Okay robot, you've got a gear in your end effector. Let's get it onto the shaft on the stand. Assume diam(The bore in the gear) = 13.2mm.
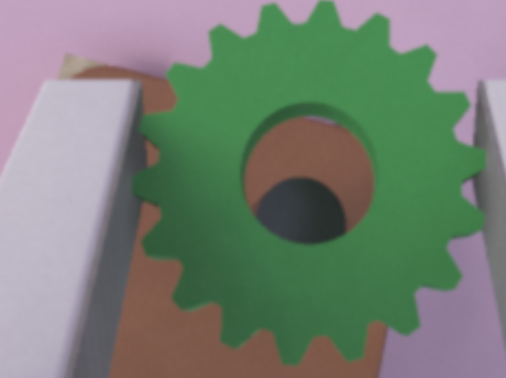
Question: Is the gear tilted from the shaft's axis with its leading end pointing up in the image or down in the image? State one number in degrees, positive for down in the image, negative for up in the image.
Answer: -1
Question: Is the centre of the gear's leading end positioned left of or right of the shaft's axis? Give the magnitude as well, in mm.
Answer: Left, 1.1 mm
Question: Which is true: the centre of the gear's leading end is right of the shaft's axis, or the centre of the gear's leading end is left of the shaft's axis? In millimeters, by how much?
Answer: Left, 1.1 mm
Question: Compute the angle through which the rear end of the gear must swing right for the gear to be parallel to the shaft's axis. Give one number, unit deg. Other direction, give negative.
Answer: 10
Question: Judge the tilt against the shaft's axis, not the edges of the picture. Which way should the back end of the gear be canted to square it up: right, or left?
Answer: It should be canted right.
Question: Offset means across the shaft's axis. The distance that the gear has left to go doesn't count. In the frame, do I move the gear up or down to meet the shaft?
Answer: down
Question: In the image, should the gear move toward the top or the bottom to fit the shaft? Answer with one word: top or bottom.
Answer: bottom
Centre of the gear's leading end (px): [309, 181]
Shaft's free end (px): [301, 224]
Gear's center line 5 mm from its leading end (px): [309, 176]
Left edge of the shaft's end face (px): [254, 223]
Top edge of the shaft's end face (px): [301, 176]
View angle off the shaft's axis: 11 degrees
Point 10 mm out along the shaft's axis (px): [316, 215]
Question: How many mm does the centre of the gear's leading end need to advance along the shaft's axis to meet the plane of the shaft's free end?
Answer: Hard to tell from nearly end-on: about 0 to 14 mm. A side view would settle it.
